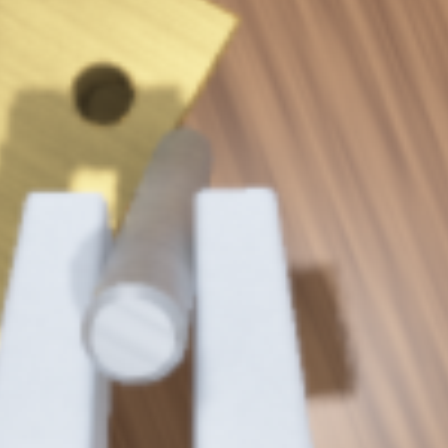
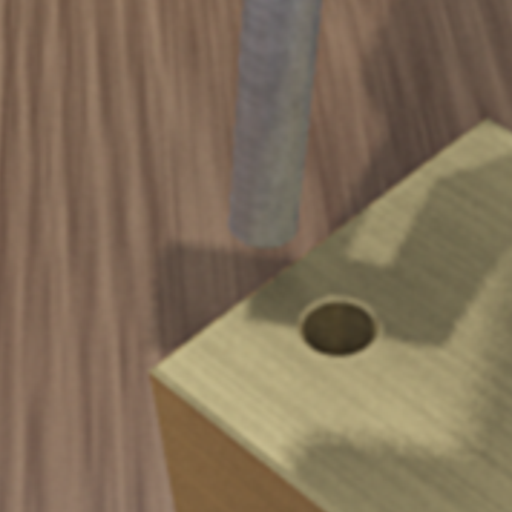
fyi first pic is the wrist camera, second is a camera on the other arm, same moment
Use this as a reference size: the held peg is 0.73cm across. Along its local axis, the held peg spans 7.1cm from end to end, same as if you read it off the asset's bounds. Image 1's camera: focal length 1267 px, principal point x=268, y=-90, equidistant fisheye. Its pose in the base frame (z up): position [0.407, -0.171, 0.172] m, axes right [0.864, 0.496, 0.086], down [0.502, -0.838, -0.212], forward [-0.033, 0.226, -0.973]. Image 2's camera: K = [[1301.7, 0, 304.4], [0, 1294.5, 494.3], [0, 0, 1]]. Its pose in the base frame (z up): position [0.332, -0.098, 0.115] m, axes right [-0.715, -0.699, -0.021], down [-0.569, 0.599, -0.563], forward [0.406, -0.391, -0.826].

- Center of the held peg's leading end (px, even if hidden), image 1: x=184, y=155
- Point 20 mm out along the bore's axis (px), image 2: x=338, y=180
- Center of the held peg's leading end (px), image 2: x=262, y=233
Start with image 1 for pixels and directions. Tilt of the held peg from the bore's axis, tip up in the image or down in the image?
Up
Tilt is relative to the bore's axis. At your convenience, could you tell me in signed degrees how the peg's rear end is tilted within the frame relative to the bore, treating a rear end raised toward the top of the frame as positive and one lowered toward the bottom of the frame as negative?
-11°
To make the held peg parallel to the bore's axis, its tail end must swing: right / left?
Right
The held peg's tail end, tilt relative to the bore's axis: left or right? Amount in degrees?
Left, 4°
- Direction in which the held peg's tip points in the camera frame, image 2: [-0.09, 0.69, 0.71]
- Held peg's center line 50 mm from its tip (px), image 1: x=155, y=259
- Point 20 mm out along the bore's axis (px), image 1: x=95, y=82
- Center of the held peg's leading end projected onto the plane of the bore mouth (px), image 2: x=264, y=258
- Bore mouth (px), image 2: x=338, y=325
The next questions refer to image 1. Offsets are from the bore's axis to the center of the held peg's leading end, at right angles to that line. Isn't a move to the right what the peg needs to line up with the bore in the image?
No
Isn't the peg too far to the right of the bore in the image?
Yes
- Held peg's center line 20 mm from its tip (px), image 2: x=277, y=59
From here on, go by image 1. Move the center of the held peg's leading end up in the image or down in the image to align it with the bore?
Up
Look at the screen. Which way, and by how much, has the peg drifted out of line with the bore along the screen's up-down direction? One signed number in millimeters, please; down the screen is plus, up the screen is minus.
+7.7 mm
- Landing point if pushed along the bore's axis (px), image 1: x=183, y=156
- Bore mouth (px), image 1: x=103, y=94
